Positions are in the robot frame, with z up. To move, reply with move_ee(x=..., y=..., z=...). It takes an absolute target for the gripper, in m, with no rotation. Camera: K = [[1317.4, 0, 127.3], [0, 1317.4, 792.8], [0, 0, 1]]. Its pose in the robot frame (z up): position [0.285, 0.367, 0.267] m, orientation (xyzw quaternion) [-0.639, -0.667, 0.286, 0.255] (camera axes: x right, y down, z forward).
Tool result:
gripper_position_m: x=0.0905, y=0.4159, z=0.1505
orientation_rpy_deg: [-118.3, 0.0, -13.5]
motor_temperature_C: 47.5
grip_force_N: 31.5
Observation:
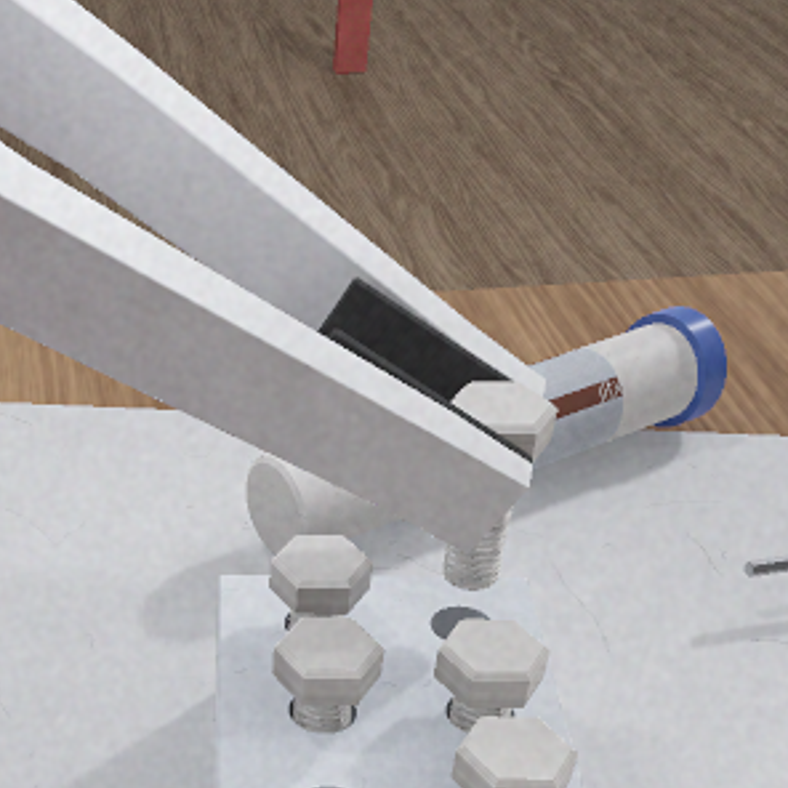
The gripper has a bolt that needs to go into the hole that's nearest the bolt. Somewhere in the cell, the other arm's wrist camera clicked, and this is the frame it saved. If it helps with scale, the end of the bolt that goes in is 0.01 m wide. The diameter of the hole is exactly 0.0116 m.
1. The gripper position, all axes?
x=0.0905, y=0.4159, z=0.1505
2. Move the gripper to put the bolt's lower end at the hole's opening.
move_ee(x=0.0912, y=0.4161, z=0.1399)
